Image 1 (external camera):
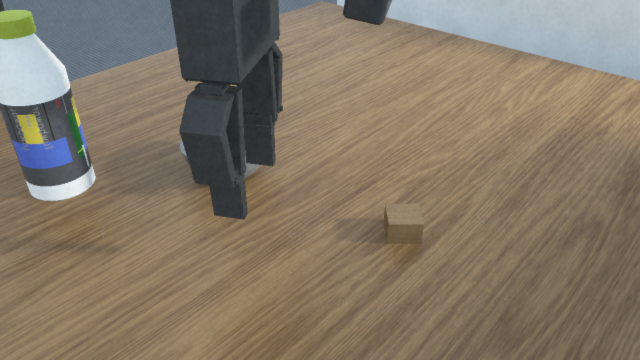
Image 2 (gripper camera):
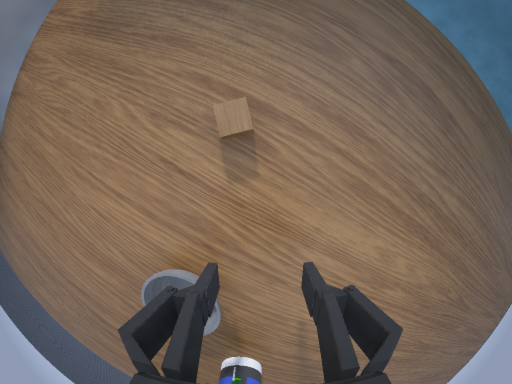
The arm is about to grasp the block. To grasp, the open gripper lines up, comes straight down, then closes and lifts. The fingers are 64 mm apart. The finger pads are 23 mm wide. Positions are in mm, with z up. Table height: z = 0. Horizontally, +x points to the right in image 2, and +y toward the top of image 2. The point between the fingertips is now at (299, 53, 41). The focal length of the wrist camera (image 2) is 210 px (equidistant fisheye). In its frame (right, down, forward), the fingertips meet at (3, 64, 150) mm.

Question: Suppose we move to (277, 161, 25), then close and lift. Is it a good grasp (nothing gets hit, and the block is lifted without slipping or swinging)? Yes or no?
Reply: No

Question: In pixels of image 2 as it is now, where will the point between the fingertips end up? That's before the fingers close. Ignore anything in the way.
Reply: (231, 130)
